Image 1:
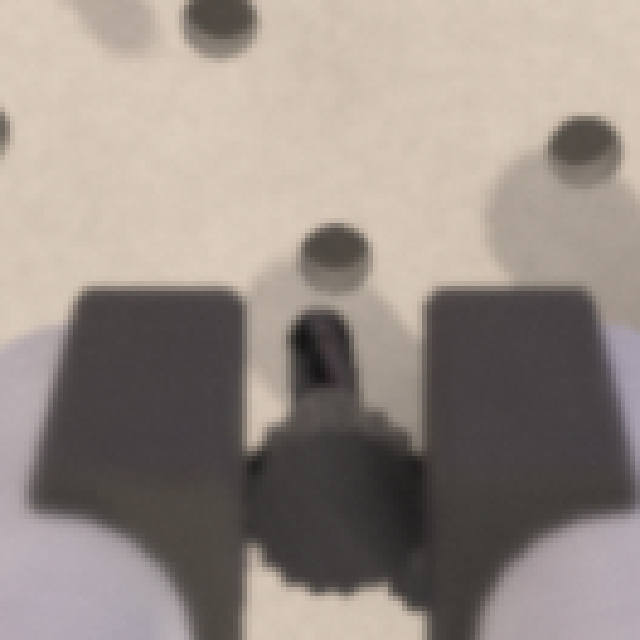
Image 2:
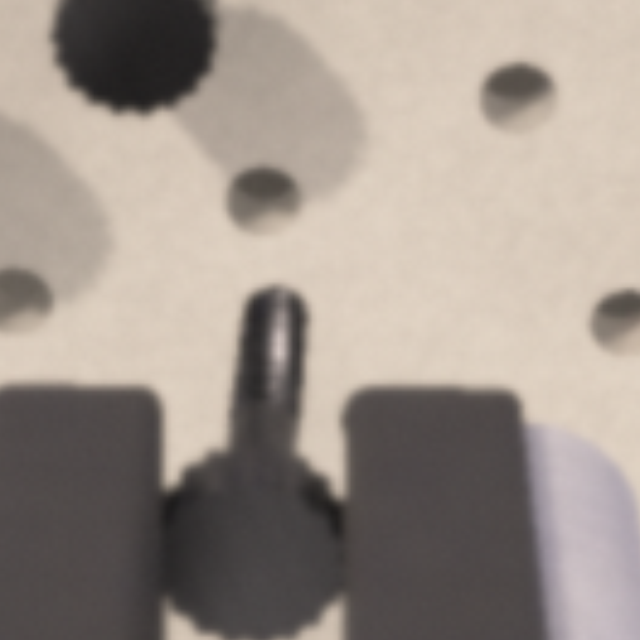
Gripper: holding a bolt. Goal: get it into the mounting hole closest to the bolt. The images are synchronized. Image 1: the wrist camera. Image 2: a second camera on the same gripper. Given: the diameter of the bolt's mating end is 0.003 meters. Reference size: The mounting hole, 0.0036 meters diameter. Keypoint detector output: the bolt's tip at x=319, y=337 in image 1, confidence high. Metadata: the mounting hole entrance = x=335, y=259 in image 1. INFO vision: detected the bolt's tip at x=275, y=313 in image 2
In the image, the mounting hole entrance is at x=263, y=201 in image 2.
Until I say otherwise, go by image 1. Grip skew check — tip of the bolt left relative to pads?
Yes
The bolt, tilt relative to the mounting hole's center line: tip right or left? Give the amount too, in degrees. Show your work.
Tip at x=319, y=337
10 mm back along its center line: x=329, y=432
If it were straight, that would be at x=318, y=432
The difference has a component of 10.6 px right
At about 24.61 px/mm, that's 10.6 / 24.61 = 0.4 mm
Its back end leans asin(0.4 / 10) = 2° that way, so its tip points left
Final answer: Left, 2°
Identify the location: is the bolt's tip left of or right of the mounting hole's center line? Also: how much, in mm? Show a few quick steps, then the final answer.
Tip at x=319, y=337, mounting hole at x=335, y=259
Gap along the axis ≈ 9.5 mm
Pushed straight in, it lands at x=320, y=258
Its miss has a component of 14.9 px left
Scale that way ≈ 21.21 px/mm
Offset = 14.9 / 21.21 = 0.7 mm
Final answer: Left, 0.7 mm
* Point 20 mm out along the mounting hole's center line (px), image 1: x=335, y=438
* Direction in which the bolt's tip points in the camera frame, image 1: [-0.04, -0.27, 0.96]
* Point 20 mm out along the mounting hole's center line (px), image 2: x=254, y=456
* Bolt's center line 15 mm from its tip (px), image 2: x=253, y=526
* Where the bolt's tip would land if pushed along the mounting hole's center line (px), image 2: x=278, y=202
